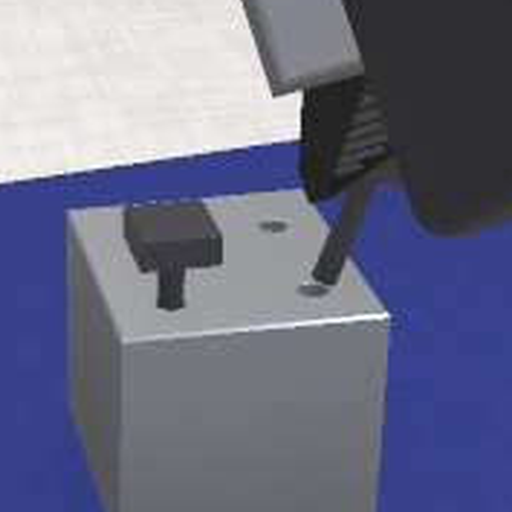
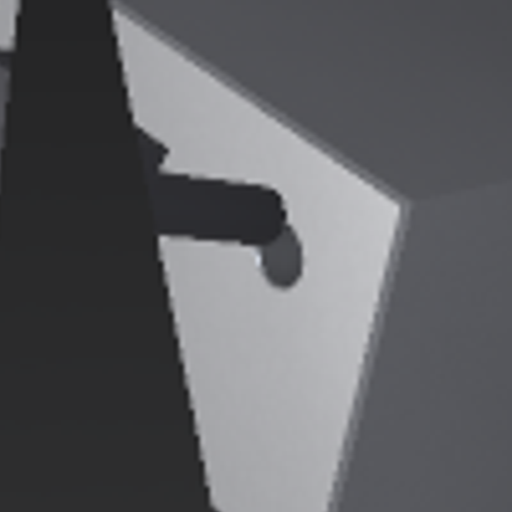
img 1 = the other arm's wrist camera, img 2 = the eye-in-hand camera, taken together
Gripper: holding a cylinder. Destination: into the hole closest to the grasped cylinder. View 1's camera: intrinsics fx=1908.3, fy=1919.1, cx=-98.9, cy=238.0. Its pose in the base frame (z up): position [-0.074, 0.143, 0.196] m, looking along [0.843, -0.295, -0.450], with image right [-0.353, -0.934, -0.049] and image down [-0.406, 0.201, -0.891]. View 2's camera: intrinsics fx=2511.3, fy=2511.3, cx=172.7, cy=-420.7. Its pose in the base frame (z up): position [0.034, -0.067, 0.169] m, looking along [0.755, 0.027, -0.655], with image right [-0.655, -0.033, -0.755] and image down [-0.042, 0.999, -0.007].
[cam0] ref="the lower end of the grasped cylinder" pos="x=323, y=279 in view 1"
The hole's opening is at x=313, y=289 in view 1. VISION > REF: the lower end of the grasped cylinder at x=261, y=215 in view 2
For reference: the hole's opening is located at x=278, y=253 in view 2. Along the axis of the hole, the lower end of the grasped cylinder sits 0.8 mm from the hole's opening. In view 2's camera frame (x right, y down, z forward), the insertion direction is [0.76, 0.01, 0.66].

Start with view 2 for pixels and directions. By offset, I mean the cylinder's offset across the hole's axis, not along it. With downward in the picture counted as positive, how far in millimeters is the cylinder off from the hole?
-3 mm
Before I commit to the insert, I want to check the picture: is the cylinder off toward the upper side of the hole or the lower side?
It's off toward the upper side in the picture.
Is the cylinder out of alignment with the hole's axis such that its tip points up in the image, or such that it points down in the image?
down
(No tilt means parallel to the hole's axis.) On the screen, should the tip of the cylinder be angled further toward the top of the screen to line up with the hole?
Yes
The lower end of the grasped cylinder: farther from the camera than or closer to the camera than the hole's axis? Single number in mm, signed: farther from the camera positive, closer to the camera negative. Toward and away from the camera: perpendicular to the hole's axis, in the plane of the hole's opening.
0
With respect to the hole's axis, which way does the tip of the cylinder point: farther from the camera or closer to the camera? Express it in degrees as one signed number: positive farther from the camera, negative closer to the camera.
14
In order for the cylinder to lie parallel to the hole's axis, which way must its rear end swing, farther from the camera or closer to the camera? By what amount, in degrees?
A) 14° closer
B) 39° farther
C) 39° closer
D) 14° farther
D
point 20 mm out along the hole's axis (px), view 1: x=319, y=179
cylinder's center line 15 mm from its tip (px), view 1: x=356, y=202
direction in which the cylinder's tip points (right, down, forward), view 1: [-0.25, 0.84, 0.48]
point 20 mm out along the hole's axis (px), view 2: x=63, y=303
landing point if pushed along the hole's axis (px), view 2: x=269, y=214
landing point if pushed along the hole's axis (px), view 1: x=323, y=283
